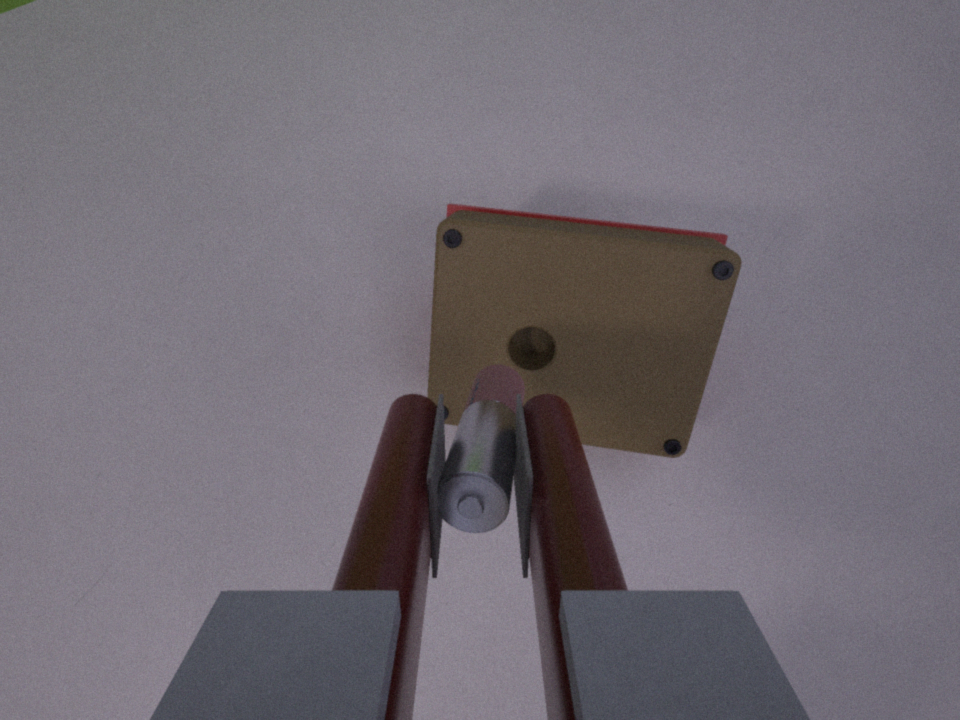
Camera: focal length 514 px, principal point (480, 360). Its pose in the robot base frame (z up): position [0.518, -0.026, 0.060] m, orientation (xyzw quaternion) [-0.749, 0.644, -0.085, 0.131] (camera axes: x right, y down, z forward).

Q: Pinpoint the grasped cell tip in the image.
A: (498, 387)

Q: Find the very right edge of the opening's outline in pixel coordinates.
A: (554, 353)

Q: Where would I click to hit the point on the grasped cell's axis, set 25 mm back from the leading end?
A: (487, 434)

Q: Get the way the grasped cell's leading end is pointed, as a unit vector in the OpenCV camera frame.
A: [0.14, -0.39, 0.91]

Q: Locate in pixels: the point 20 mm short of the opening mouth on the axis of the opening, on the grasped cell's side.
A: (528, 375)

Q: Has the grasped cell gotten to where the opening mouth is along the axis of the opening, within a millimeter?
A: no

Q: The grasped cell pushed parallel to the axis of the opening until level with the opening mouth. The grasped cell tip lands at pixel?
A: (507, 349)

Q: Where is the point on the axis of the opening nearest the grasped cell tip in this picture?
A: (526, 388)

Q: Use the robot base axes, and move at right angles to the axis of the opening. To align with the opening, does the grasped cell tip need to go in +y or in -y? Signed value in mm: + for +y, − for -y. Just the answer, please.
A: -7.6

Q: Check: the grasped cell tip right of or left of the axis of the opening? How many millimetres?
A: 7.6 mm left

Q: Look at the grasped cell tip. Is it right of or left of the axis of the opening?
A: left

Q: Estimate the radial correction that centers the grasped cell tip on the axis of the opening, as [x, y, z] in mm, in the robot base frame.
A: [0.7, -7.6, 0.6]

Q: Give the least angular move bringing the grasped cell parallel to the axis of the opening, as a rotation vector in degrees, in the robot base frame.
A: [0, 0, 0]

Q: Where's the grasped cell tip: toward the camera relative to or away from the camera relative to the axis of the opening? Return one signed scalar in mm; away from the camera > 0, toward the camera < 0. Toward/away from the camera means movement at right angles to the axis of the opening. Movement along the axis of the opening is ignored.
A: +1.2

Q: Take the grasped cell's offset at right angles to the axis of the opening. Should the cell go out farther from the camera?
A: No

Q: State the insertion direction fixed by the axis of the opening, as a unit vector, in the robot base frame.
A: [0.66, 0.00, -0.75]
